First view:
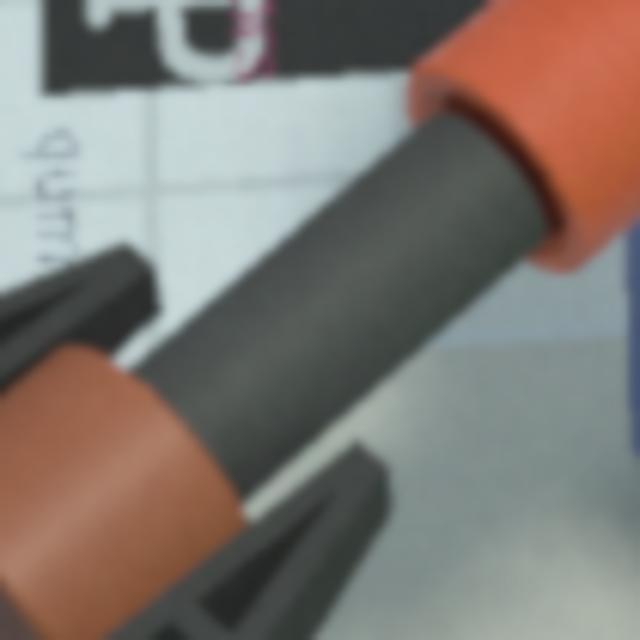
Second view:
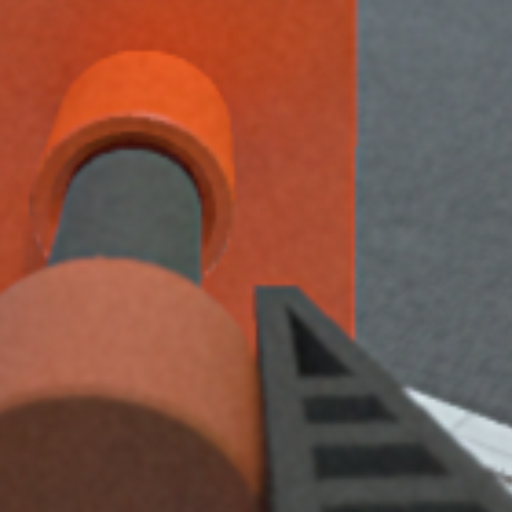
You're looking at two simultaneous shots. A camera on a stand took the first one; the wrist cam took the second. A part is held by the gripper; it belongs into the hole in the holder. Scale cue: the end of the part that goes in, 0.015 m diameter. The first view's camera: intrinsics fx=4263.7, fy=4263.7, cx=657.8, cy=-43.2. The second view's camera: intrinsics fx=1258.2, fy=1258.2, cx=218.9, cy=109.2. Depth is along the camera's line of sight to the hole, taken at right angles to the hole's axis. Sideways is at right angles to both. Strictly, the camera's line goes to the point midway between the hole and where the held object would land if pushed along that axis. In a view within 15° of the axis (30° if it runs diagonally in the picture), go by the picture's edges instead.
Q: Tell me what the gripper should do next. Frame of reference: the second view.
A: It's lined up and straight, so push it straight in.

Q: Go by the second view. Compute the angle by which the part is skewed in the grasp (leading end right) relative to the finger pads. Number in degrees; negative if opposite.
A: 0
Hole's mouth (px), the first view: [492, 173]
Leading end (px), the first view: [484, 181]
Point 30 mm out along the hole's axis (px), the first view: [239, 388]
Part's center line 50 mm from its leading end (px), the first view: [51, 552]
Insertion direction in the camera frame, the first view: [0.69, -0.58, 0.43]
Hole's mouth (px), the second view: [132, 210]
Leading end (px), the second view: [132, 214]
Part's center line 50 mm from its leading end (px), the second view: [95, 483]
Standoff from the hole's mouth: 1.1 mm
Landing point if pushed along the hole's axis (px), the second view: [132, 210]
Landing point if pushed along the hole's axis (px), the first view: [493, 173]
